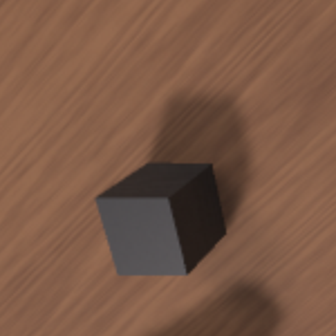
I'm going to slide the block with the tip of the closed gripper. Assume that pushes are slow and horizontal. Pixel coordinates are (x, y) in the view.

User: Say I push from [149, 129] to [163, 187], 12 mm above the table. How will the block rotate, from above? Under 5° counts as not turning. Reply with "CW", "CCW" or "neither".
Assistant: neither
